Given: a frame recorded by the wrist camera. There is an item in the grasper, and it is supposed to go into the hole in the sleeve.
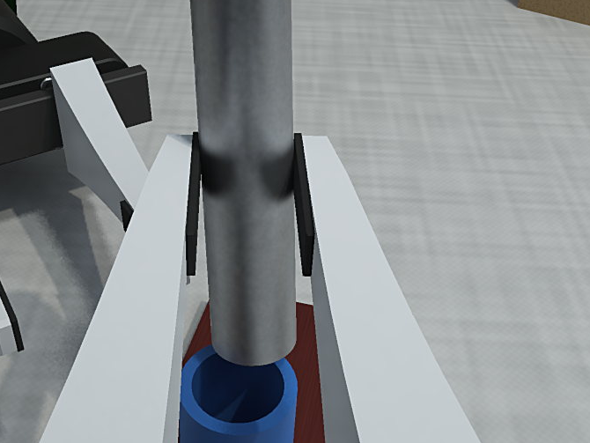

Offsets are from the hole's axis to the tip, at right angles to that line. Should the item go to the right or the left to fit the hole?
It should go to the left.

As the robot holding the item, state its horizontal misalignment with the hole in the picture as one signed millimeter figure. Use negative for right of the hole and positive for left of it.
-2.8 mm

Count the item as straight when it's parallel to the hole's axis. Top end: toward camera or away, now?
away

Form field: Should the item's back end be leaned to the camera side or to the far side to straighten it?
The back end should be leaned 10° to the camera side.

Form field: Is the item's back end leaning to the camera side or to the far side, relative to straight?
The back end leans 10° to the far side.

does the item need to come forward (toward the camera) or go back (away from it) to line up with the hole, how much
forward, 5.7 mm

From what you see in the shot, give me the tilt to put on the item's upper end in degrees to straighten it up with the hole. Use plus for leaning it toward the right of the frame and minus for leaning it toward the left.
4°

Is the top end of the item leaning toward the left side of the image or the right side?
Left side
